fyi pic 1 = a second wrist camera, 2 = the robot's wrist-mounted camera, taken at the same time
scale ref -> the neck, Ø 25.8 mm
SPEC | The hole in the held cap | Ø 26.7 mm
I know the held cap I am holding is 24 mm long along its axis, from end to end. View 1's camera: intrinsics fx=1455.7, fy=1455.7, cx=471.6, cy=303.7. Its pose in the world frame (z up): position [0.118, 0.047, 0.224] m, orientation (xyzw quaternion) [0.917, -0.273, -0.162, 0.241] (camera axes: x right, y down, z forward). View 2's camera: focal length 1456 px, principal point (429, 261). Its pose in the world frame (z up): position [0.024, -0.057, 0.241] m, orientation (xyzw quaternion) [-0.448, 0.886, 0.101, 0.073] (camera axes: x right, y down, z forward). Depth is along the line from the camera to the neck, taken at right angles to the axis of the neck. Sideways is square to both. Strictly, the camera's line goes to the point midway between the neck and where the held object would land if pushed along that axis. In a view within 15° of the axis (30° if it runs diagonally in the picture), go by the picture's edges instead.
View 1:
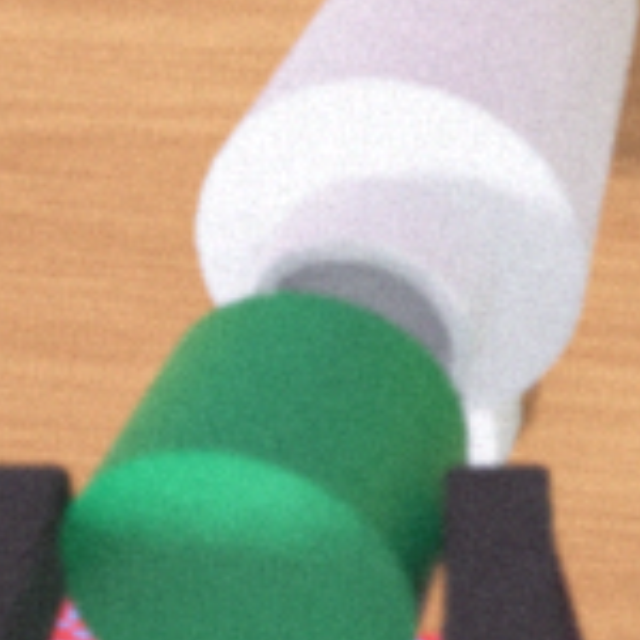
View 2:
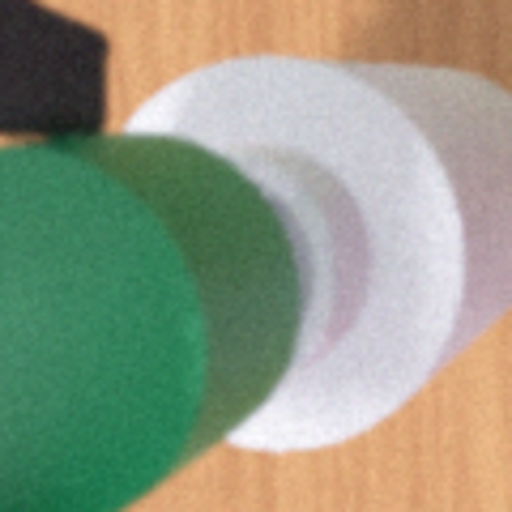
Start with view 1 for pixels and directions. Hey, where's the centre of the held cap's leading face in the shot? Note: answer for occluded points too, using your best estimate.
(315, 425)

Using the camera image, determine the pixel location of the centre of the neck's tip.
(353, 346)

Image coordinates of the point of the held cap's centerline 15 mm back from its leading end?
(267, 529)

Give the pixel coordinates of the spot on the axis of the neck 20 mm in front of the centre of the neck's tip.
(303, 466)

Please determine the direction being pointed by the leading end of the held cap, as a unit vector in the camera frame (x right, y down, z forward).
[0.19, -0.53, 0.83]

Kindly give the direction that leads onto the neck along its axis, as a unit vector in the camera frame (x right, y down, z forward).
[0.17, -0.53, 0.83]

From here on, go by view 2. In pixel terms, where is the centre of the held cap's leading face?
(145, 295)

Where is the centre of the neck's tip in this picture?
(215, 274)

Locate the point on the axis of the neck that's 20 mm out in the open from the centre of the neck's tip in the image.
(134, 301)

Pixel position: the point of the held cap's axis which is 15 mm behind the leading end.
(71, 323)

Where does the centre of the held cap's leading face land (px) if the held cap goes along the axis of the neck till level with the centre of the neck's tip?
(205, 274)

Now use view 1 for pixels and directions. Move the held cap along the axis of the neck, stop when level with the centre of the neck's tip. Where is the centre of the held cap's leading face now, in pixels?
(352, 338)

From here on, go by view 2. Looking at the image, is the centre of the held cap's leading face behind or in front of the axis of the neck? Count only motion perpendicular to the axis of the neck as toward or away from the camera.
Behind

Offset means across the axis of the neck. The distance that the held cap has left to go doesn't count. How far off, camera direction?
1 mm too far from the camera.

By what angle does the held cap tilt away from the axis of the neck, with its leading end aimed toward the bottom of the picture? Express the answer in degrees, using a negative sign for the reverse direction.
-1

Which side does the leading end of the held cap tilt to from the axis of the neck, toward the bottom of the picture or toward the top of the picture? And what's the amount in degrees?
1 deg up
